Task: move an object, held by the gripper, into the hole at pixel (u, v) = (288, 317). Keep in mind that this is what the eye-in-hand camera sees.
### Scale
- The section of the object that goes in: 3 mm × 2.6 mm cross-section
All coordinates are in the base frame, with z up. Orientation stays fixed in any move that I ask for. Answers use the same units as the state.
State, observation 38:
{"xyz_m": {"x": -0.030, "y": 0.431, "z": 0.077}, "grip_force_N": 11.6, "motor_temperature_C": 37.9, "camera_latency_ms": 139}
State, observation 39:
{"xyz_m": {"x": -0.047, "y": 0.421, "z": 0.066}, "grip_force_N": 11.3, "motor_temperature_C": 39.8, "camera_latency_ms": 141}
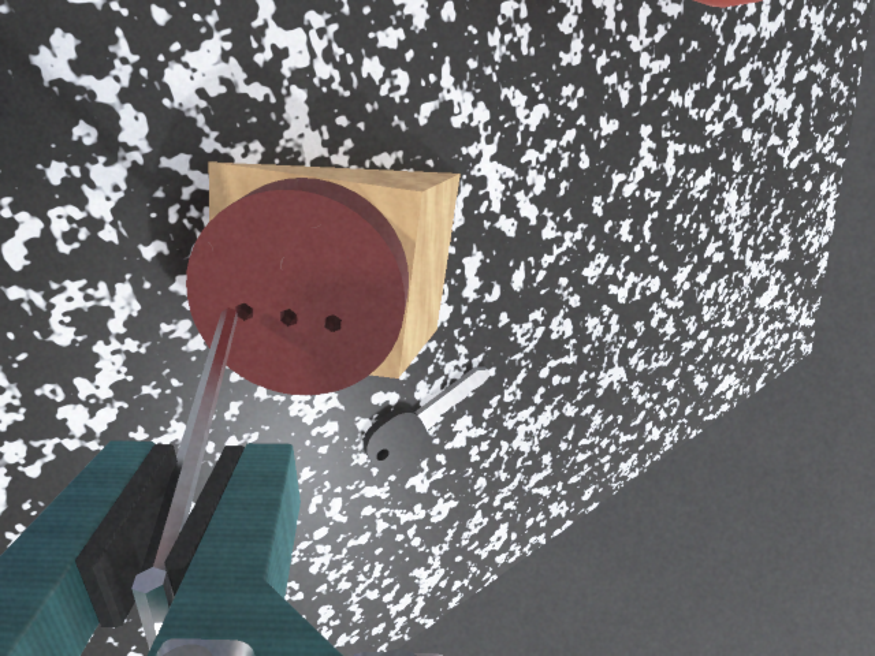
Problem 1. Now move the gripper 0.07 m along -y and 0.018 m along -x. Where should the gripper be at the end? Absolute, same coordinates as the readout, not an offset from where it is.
{"x": -0.065, "y": 0.351, "z": 0.066}
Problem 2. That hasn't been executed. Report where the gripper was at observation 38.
{"x": -0.030, "y": 0.431, "z": 0.077}
